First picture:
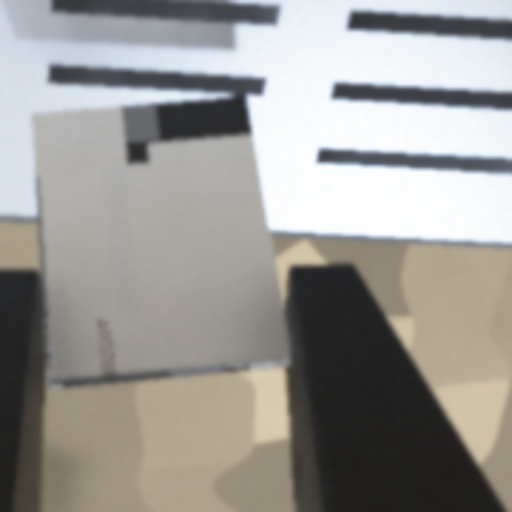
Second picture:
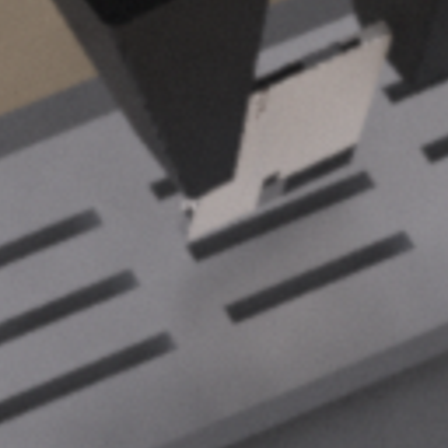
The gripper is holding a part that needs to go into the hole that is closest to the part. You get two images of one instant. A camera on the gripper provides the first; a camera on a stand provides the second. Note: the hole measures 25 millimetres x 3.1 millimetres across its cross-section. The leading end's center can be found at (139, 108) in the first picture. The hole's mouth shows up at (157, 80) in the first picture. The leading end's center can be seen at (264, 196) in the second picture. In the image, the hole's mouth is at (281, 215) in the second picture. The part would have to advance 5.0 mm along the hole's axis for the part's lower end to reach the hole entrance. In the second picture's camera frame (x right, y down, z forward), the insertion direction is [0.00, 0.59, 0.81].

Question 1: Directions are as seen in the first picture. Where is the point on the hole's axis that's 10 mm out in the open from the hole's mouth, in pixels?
(158, 142)

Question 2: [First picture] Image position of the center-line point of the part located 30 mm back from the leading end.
(168, 355)

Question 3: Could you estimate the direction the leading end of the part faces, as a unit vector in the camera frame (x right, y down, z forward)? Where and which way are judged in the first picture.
[-0.10, -0.81, 0.58]

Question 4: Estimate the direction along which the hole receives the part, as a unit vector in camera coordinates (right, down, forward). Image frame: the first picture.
[0.00, -0.67, 0.74]

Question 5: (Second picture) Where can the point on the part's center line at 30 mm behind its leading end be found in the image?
(300, 73)

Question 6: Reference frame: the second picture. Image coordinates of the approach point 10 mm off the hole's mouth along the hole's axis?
(278, 167)

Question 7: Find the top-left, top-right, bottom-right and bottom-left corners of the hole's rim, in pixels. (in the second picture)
(185, 245), (365, 169), (376, 186), (196, 262)

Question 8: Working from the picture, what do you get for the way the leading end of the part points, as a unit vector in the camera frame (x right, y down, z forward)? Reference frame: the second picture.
[-0.19, 0.48, 0.86]

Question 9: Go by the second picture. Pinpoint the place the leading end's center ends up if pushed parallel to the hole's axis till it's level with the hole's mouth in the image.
(265, 220)

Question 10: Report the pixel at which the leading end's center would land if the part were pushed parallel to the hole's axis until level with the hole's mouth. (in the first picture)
(139, 78)

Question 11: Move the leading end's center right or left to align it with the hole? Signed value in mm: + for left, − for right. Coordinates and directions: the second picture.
-2.0

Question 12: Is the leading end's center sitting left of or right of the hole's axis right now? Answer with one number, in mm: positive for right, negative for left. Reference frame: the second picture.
-2.0

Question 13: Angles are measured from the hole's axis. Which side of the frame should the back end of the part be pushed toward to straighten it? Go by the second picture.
Left

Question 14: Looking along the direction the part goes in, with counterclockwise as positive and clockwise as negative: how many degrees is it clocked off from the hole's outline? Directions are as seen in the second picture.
6°

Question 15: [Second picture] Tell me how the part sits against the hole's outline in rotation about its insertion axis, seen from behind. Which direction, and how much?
Counterclockwise, 6 degrees

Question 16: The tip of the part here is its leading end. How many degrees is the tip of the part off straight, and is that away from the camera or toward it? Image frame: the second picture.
8°, away from the camera

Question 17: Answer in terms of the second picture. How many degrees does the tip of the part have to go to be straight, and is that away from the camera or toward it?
8°, toward the camera
